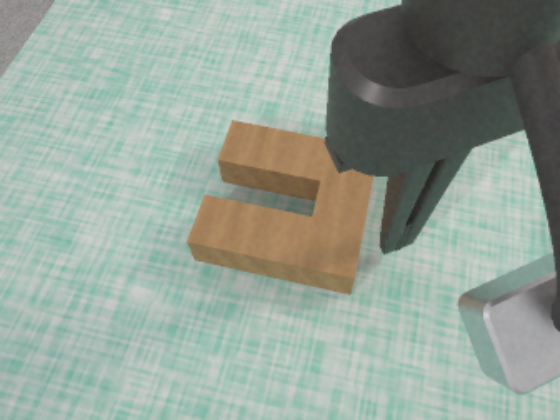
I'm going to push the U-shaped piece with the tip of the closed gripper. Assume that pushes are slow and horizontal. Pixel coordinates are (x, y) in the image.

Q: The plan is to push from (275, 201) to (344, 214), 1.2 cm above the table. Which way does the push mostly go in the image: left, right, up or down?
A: right

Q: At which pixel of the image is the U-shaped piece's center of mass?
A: (294, 204)

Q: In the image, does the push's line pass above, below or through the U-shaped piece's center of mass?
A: Through it

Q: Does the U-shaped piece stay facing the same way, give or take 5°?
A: Yes
